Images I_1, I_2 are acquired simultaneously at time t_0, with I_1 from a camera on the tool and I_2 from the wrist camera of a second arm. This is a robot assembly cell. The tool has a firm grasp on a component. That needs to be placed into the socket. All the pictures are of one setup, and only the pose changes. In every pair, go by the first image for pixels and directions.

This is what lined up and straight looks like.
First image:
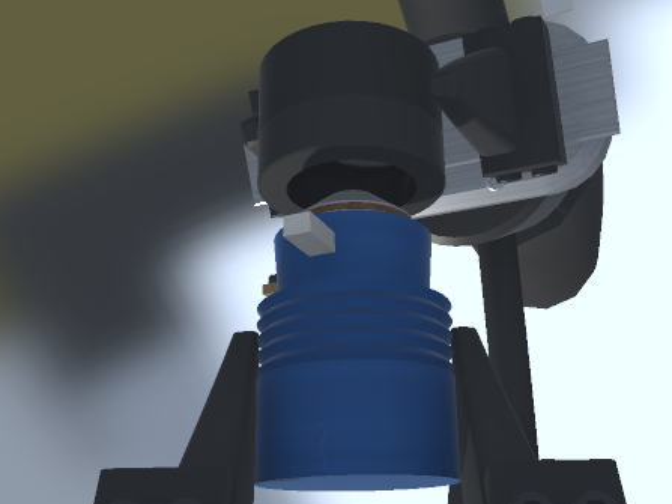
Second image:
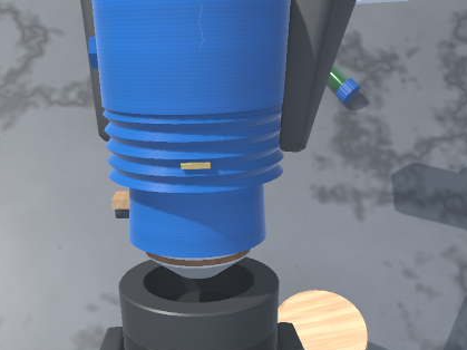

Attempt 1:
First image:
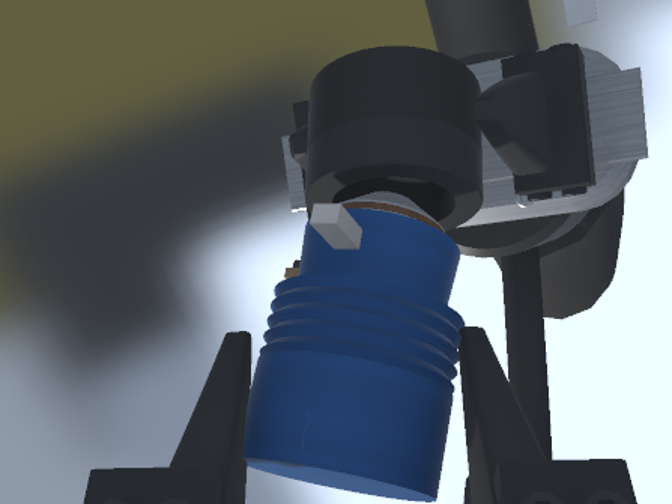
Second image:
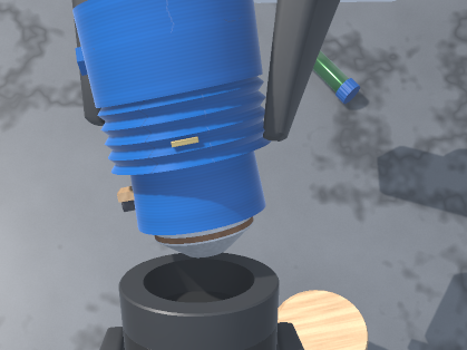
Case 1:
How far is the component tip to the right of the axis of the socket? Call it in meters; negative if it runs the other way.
-0.0006

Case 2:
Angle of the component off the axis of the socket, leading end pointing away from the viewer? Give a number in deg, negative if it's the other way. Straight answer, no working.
1

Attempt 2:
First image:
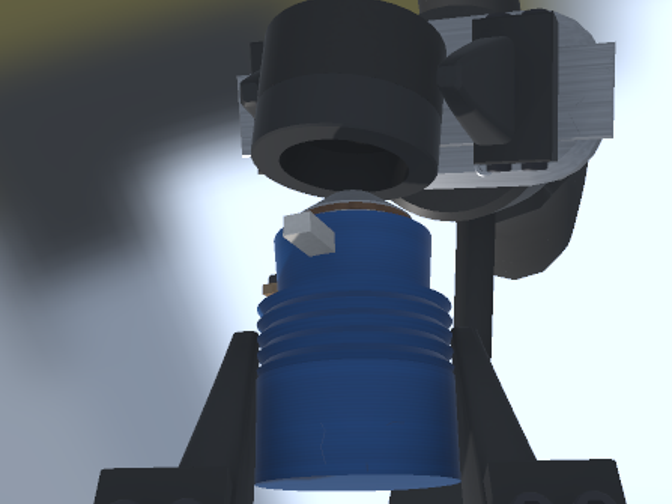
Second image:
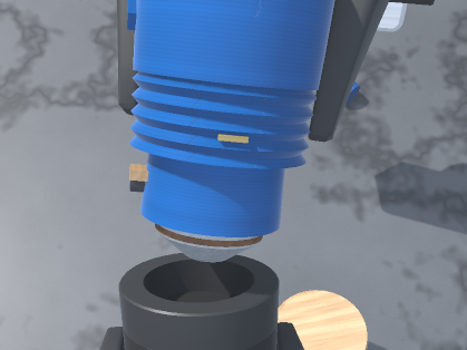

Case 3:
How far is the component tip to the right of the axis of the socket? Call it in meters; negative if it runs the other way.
0.0021

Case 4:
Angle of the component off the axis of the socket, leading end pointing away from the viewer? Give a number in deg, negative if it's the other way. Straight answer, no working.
5

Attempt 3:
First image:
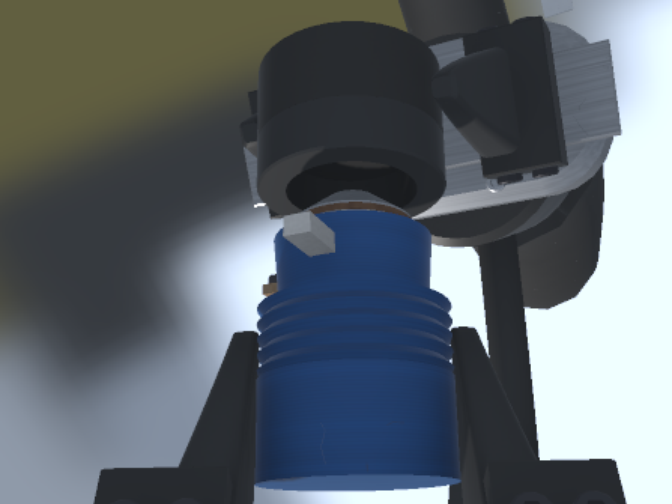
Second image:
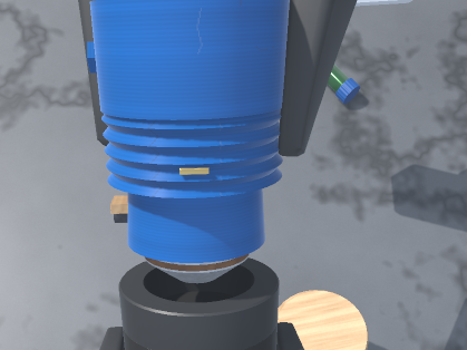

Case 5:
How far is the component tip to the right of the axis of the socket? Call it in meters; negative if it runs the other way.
0.0000

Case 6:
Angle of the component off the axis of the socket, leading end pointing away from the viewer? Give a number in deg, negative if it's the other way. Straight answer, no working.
0
